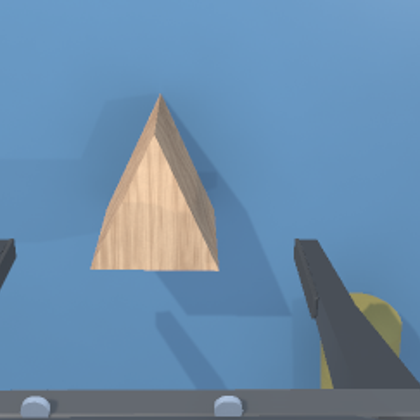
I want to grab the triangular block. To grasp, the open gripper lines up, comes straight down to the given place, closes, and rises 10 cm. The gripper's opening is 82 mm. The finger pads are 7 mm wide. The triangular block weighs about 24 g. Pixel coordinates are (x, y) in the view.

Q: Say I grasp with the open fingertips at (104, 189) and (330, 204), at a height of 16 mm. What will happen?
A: It's held firmly, and lifts cleanly.
